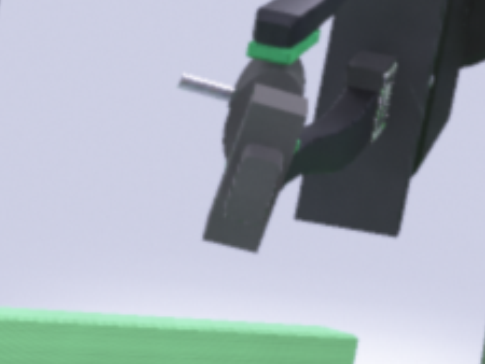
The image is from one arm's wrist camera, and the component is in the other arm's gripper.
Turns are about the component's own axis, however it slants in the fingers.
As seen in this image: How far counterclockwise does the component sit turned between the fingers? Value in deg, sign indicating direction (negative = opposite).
-8
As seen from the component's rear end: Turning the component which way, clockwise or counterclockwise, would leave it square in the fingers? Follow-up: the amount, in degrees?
8 degrees clockwise
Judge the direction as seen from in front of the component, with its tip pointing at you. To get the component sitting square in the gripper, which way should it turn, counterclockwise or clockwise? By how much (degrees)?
8 degrees counterclockwise
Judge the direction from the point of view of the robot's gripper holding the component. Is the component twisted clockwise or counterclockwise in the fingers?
Counterclockwise
